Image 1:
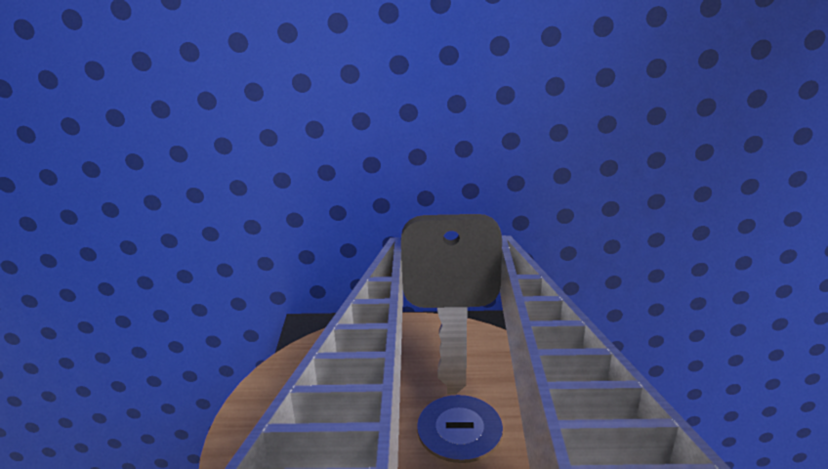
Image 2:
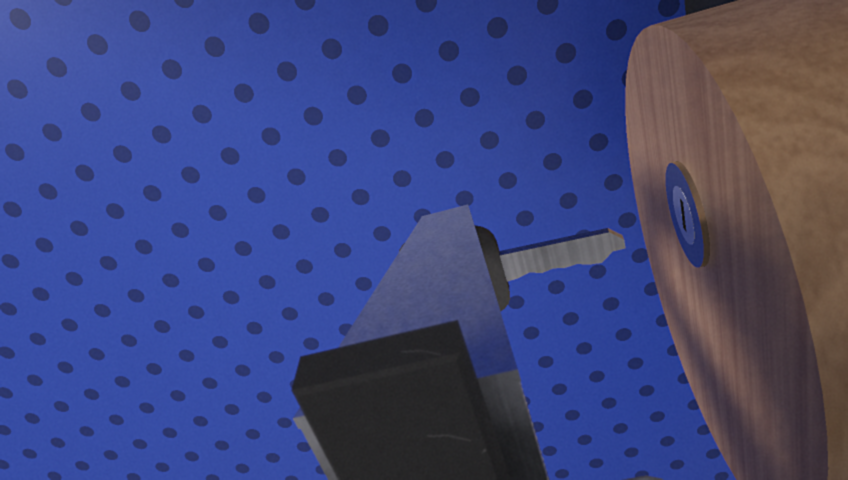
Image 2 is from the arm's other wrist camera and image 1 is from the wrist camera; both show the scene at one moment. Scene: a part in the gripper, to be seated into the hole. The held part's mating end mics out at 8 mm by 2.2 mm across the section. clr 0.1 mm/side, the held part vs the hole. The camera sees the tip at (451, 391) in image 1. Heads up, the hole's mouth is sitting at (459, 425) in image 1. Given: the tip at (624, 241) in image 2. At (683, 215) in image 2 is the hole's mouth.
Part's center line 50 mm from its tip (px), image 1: (451, 230)
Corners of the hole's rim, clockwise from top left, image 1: (445, 422), (473, 422), (474, 428), (445, 428)
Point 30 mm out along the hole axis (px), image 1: (461, 345)
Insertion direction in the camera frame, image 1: [0.02, 0.87, 0.50]
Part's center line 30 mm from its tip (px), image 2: (498, 267)
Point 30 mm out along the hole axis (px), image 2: (554, 246)
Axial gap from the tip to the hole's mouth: 14.3 mm
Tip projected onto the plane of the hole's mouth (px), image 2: (686, 226)
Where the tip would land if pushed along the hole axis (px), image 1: (451, 428)
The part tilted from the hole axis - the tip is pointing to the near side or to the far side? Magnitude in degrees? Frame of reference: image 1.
Near side, 4°
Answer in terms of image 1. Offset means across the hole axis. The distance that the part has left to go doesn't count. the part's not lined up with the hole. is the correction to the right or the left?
to the right
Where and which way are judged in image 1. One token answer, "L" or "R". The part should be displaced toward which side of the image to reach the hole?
R
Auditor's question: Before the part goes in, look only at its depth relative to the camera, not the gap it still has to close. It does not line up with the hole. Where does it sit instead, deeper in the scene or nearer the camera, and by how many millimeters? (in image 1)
Nearer the camera, 1.3 mm
